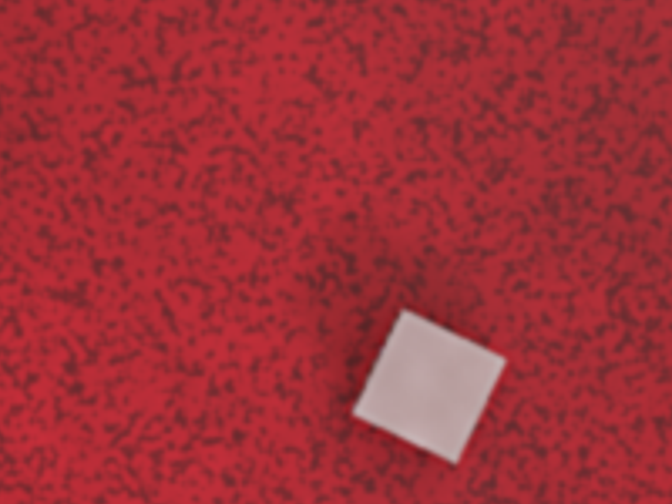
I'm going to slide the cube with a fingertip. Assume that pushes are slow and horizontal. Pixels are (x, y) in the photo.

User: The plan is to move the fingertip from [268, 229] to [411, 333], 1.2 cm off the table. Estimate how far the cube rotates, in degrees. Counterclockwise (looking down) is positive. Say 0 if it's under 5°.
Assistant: -14
